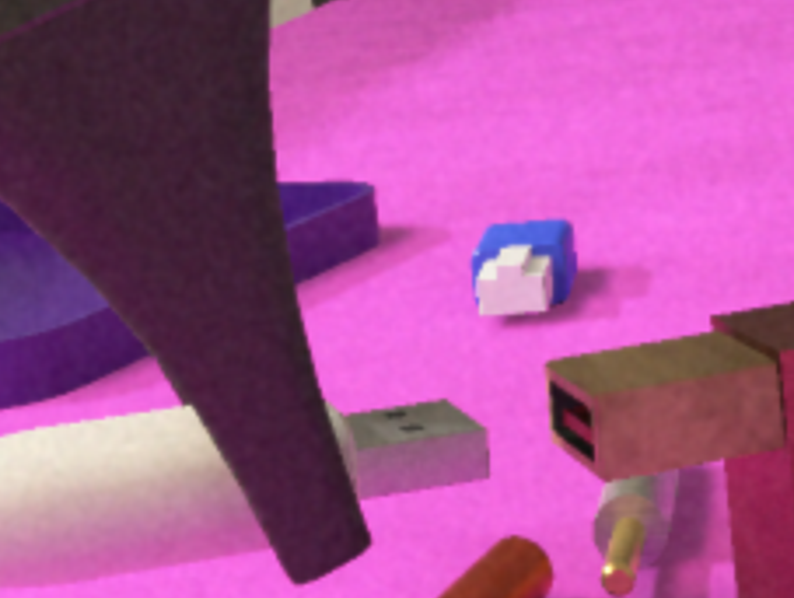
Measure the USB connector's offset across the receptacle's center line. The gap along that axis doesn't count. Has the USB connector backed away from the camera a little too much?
No

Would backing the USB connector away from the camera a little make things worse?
No

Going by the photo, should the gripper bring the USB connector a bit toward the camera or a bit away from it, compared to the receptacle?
A bit away from the camera, 8 mm.
